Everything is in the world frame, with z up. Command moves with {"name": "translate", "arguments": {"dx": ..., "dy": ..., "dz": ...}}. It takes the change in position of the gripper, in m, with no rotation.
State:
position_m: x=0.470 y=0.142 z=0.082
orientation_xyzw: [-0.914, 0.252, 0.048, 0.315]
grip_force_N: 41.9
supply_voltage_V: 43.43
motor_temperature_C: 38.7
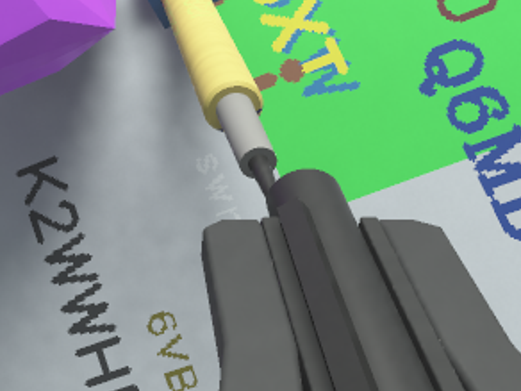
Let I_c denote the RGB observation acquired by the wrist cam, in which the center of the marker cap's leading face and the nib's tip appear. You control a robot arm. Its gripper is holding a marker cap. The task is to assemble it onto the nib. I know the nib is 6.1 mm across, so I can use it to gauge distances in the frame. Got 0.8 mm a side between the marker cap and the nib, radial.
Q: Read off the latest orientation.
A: [-0.914, 0.252, 0.048, 0.315]
